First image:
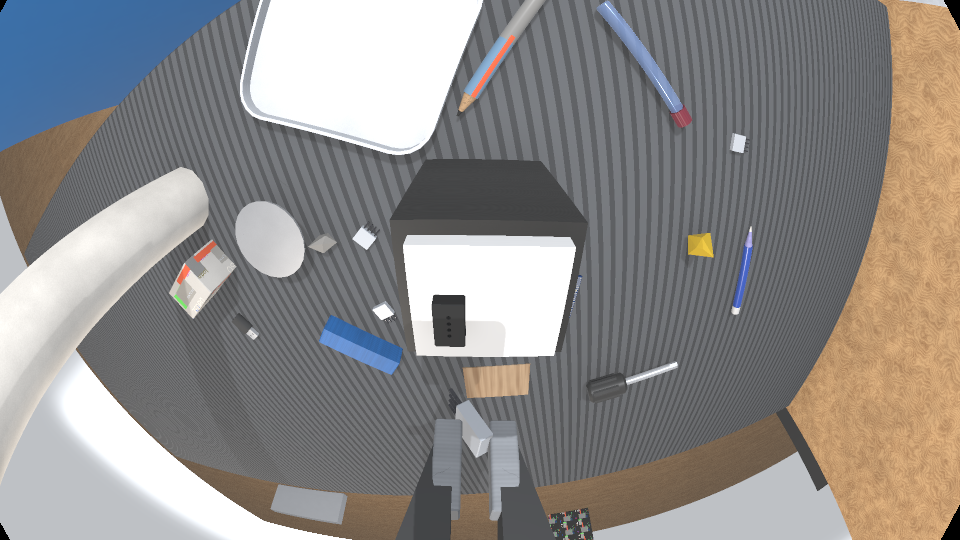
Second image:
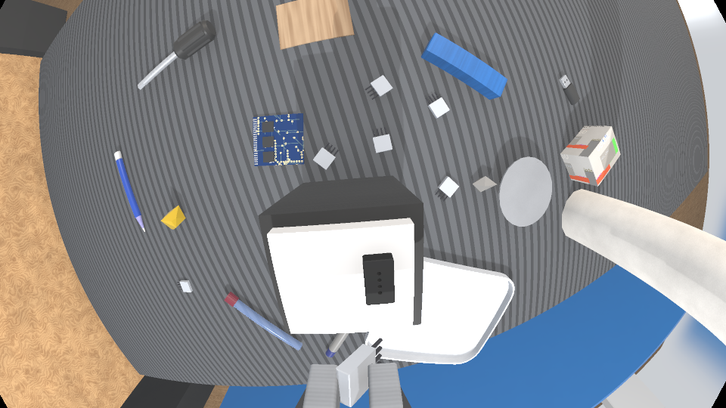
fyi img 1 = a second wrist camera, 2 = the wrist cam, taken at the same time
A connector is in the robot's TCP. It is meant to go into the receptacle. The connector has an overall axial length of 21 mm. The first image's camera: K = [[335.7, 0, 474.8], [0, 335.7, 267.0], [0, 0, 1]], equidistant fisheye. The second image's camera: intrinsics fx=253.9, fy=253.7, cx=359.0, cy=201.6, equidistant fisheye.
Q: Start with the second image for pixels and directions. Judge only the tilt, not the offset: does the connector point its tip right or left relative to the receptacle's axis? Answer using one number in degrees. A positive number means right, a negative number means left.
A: 32
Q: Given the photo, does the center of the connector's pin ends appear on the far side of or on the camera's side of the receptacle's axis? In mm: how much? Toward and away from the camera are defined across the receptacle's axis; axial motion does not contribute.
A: 3 mm to the far side
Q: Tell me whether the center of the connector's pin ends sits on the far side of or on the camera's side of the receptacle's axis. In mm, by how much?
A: 3 mm to the far side
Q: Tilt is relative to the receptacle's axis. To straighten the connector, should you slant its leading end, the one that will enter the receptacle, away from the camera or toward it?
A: toward
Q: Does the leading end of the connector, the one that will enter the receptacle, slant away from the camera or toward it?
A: away
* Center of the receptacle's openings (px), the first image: (449, 327)
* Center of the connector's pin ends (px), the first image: (450, 397)
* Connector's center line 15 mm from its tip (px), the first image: (473, 432)
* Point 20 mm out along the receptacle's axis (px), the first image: (445, 361)
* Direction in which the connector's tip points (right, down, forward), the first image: [-0.53, -0.56, 0.64]
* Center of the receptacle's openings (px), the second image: (379, 283)
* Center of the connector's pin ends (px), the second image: (380, 351)
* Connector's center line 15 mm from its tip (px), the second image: (355, 377)
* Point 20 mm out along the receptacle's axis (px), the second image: (383, 309)
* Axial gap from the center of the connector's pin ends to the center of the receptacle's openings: 40 mm
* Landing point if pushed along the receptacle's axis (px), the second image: (373, 290)
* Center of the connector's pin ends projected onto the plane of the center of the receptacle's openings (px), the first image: (455, 321)
